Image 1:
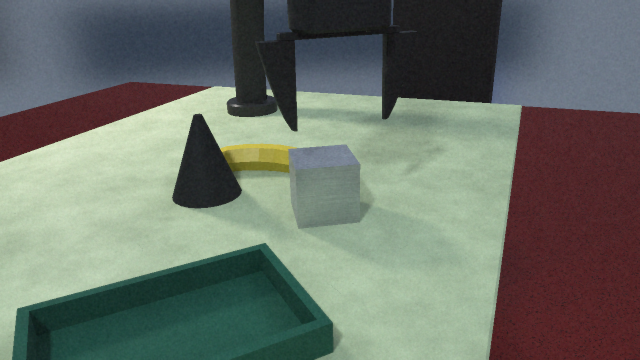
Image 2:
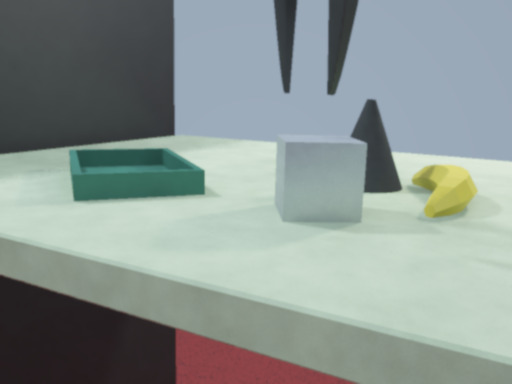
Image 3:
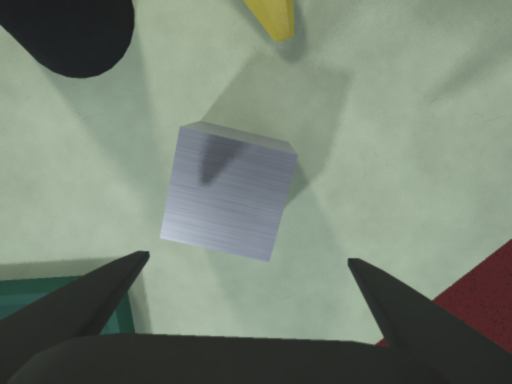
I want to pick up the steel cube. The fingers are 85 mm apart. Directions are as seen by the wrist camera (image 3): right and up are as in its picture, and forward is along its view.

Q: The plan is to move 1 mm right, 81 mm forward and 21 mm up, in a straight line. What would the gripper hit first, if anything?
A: The steel cube

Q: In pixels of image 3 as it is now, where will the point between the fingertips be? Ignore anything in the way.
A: (252, 203)

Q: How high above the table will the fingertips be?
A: 10 mm

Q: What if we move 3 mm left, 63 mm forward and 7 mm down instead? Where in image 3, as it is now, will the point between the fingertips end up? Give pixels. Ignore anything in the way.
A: (246, 250)

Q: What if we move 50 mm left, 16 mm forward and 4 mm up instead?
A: (143, 244)

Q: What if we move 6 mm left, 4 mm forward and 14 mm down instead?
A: (236, 288)

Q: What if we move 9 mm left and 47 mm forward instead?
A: (233, 242)

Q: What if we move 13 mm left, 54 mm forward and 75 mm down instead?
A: (228, 368)
